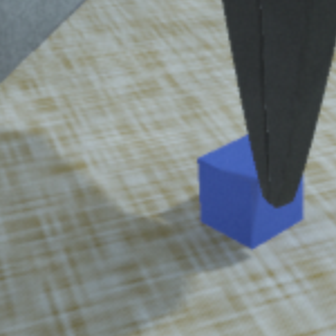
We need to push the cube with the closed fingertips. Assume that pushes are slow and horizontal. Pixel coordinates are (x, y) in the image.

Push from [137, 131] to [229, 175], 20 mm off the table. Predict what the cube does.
It slides, and turns counterclockwise by about 25° (seen from above).
